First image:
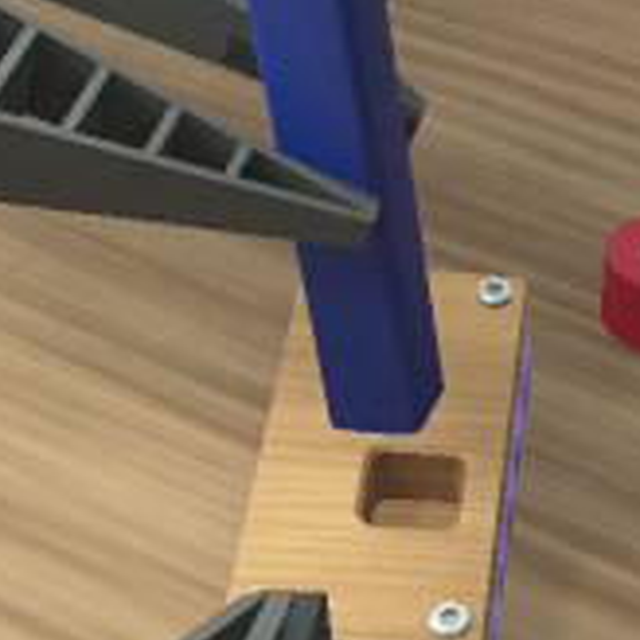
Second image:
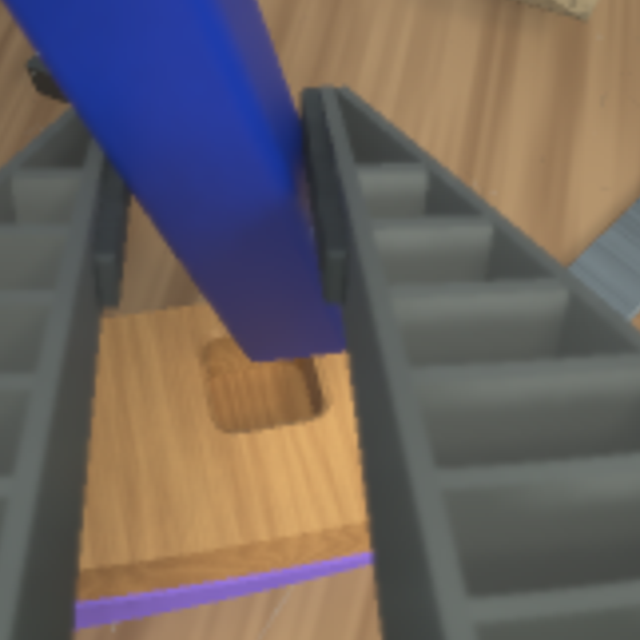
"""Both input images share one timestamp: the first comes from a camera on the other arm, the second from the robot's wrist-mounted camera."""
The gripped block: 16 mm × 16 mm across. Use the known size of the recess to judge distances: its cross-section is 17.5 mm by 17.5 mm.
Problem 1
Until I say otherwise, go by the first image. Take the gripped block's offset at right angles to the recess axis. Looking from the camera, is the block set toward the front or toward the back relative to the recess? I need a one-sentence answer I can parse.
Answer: It is set toward the front.

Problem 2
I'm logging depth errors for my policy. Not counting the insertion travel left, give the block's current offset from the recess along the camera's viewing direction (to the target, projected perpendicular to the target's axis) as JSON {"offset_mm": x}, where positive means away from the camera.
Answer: {"offset_mm": -3.2}

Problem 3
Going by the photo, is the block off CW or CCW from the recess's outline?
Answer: It's off 9.6° CW.

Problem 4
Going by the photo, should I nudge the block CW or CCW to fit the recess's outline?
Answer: Nudge it 9.6° CCW.

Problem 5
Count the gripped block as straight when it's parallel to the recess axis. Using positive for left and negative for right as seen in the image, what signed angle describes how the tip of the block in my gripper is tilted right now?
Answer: -4.9°

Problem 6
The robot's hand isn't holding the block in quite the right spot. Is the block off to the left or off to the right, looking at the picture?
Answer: It's off to the left.

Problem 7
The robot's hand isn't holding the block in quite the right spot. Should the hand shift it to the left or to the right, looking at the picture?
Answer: It should shift it to the right.

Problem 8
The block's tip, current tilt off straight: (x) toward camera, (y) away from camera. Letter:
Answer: x
